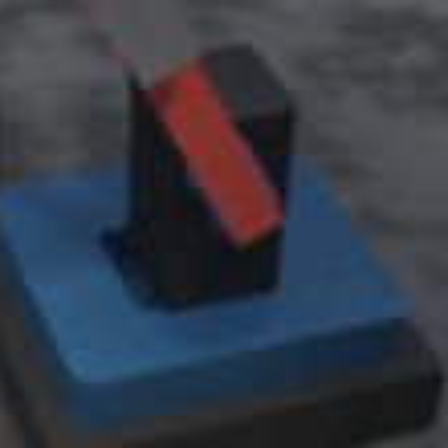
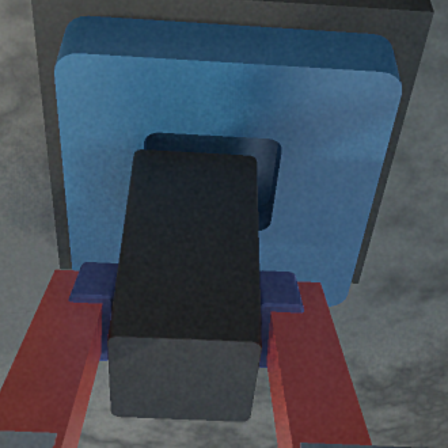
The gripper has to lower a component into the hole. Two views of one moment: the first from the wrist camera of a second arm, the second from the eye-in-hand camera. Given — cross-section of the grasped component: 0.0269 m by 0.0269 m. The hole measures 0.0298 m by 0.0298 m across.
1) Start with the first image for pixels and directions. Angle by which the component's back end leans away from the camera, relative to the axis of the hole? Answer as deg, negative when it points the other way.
0

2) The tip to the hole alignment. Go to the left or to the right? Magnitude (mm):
left, 4.7 mm

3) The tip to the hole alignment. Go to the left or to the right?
left

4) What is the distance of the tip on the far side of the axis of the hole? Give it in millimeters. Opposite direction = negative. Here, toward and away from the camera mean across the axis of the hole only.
-2.0

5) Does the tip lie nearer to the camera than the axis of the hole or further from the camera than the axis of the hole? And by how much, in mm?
nearer, 2.0 mm

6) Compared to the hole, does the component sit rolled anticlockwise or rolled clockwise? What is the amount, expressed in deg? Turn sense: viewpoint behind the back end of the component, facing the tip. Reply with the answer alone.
0°
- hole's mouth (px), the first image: (180, 259)
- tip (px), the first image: (201, 265)
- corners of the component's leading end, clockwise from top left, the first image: (123, 241), (234, 220), (280, 290), (165, 315)
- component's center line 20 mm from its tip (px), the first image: (206, 193)
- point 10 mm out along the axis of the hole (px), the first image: (182, 224)
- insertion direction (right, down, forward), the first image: [-0.10, 0.77, 0.63]
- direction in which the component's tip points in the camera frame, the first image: [-0.09, 0.77, 0.63]
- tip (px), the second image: (193, 195)
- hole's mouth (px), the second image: (210, 184)
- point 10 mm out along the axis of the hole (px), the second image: (209, 217)
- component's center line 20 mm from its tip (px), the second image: (189, 264)
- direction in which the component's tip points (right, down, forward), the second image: [0.00, -0.65, 0.76]
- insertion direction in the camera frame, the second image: [0.00, -0.66, 0.75]
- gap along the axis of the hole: 0.2 mm
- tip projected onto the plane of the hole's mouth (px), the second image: (193, 194)
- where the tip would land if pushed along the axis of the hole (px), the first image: (201, 266)
